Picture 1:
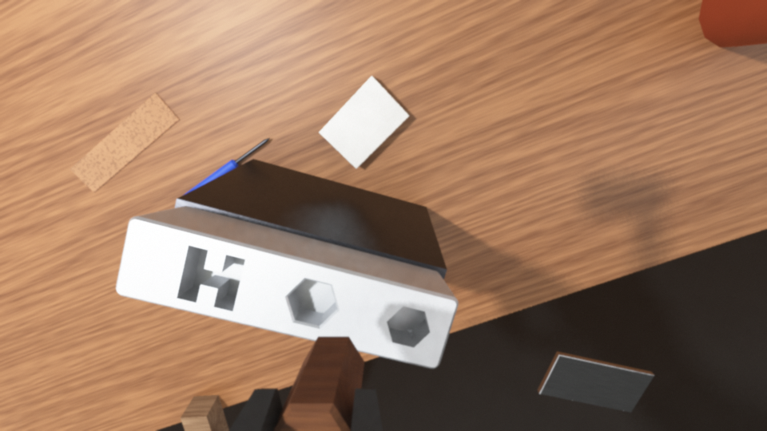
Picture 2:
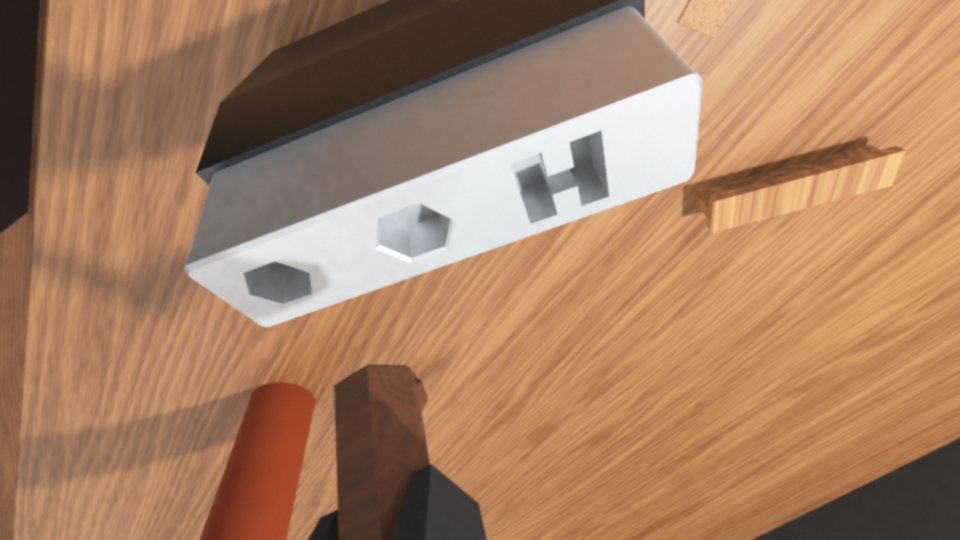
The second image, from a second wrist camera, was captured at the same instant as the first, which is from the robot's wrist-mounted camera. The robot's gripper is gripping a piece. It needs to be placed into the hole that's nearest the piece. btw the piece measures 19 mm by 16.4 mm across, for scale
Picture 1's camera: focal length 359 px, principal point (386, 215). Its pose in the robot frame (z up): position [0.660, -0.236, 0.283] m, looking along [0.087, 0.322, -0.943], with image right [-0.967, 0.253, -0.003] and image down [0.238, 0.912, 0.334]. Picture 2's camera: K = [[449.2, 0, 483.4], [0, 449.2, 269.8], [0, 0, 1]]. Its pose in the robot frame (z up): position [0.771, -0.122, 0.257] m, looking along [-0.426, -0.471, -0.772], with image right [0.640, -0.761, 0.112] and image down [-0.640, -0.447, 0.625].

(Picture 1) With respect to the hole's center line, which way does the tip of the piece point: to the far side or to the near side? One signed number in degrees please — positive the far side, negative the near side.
0

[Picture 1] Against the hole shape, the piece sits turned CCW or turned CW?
CCW

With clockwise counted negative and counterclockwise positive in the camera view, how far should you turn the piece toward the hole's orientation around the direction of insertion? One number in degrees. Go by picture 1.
-16°

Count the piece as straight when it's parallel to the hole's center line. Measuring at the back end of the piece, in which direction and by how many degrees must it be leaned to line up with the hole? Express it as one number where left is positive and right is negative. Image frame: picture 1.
-3°

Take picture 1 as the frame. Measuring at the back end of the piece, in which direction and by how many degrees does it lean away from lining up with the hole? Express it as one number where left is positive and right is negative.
+3°

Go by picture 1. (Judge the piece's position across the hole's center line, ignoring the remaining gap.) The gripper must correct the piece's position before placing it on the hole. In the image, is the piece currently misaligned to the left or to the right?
To the right

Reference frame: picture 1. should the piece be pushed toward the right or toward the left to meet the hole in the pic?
toward the left
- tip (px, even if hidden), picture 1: (334, 359)
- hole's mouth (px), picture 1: (312, 303)
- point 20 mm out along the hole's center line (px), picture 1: (304, 324)
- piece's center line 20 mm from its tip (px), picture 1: (323, 398)
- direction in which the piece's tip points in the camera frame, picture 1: [0.00, -0.11, 0.99]
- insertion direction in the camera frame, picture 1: [-0.06, -0.13, 0.99]
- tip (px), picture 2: (377, 381)
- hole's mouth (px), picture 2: (415, 234)
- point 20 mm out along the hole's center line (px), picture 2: (421, 292)
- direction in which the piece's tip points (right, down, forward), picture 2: [-0.24, -0.74, 0.63]
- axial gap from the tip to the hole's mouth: 40 mm
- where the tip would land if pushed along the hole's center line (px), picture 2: (372, 251)
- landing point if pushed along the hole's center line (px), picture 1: (342, 309)
